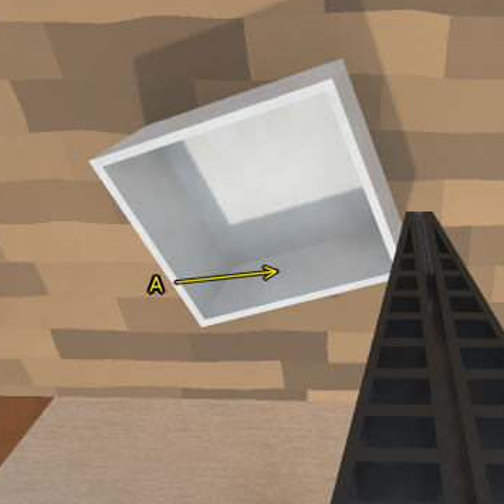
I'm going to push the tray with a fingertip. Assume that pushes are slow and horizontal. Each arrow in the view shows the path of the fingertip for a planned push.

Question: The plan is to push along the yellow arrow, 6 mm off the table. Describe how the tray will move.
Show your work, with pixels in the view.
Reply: The push goes from (176, 282) to (276, 271).
In the view, it goes mostly right.
The center of mass is at (272, 192). Projected to the push's height, it's at (276, 183).
The push's line passes below the center of mass.
Pushing right, below the center of mass, turns it counterclockwise.
Answer: It slides, and turns counterclockwise by about 25° (seen from above).
